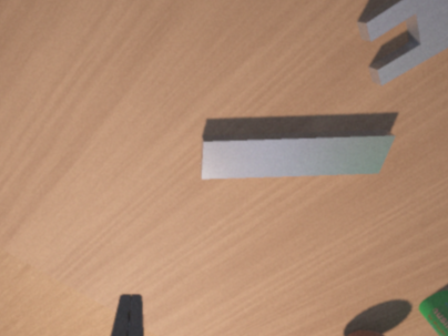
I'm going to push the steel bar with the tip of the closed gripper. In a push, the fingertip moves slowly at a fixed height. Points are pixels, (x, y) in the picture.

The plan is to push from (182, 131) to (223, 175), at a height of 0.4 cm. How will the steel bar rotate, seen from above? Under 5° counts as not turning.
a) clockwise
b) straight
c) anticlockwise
c
